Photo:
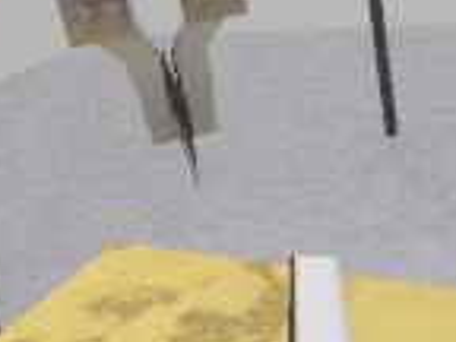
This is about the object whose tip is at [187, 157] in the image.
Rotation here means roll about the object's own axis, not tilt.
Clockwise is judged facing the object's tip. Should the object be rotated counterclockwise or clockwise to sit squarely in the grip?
clockwise
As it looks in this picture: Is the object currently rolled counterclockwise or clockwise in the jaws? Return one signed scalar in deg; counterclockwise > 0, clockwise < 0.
8
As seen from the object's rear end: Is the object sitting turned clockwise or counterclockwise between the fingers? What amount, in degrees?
clockwise, 8 degrees
